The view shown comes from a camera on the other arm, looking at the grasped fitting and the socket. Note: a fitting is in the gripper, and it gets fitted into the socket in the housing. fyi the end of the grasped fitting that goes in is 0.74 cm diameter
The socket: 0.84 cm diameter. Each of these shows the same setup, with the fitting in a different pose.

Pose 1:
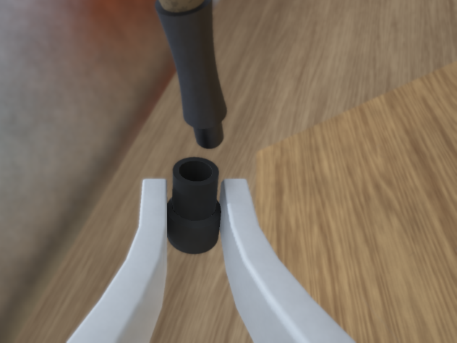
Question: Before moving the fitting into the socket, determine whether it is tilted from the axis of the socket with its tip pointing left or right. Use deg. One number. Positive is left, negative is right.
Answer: -10
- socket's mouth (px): (195, 170)
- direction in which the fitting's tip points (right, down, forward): [0.20, 0.65, 0.73]

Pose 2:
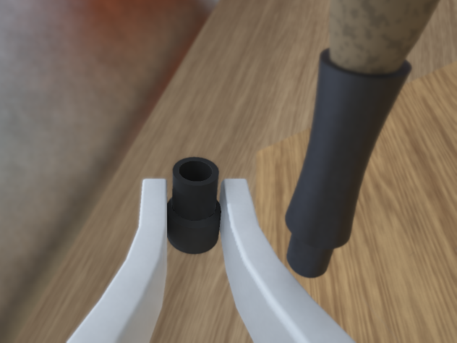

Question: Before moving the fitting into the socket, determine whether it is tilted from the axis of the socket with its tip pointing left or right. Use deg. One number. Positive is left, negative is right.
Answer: -1
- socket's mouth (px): (195, 170)
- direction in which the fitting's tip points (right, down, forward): [0.02, 0.84, 0.54]
